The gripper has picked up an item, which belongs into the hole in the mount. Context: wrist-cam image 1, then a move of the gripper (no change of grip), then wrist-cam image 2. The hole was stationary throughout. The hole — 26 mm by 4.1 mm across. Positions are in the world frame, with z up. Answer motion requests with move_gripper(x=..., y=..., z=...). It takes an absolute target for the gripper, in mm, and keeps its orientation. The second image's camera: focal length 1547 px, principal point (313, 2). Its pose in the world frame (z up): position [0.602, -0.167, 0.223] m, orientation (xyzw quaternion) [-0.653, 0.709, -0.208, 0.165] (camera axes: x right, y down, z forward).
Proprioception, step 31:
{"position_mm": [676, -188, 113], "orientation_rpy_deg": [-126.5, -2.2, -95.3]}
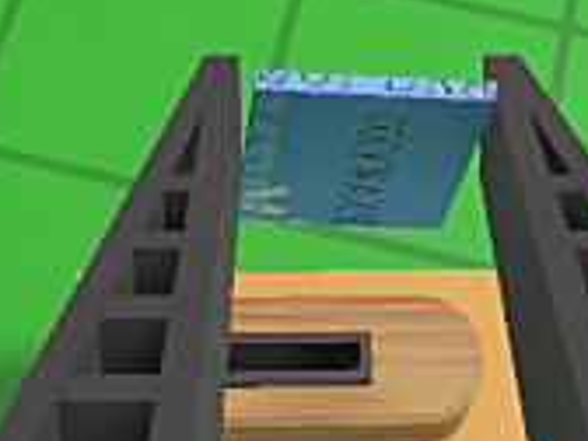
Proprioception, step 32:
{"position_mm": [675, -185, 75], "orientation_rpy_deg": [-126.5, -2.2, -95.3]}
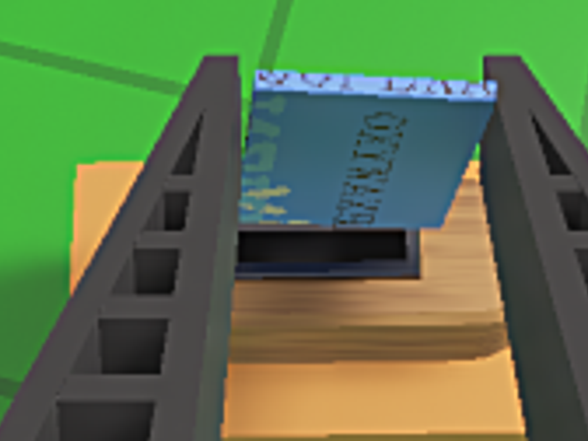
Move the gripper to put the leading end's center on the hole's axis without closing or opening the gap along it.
move_gripper(x=675, y=-181, z=75)
